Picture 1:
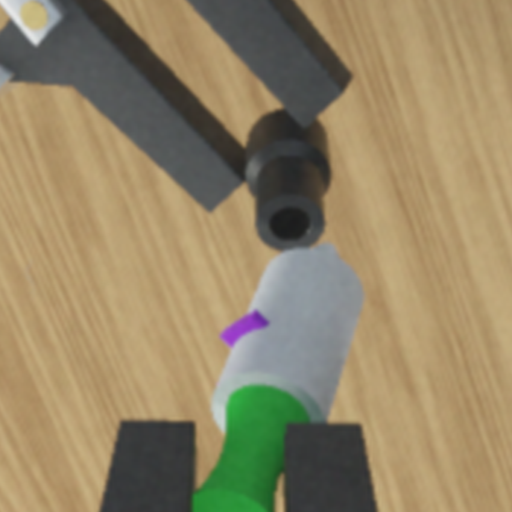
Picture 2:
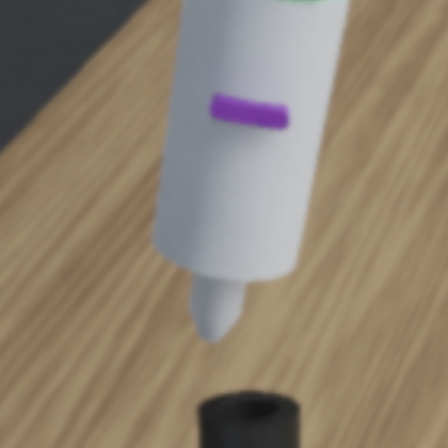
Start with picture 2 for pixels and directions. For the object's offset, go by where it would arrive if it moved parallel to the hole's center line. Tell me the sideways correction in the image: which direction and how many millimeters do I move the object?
Right, 3.7 mm
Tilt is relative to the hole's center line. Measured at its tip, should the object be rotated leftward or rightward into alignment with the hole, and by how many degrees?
Rightward, 10°
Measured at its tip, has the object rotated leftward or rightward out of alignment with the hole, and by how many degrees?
Leftward, 10°
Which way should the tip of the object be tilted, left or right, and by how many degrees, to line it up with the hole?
Right, 10 degrees
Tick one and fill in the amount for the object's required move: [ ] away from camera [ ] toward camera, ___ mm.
Toward camera, 3.6 mm
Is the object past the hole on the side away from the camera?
Yes
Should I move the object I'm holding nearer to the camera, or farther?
I should move it nearer.
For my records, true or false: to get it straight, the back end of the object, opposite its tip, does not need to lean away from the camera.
False
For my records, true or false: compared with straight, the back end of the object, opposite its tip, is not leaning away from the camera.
True
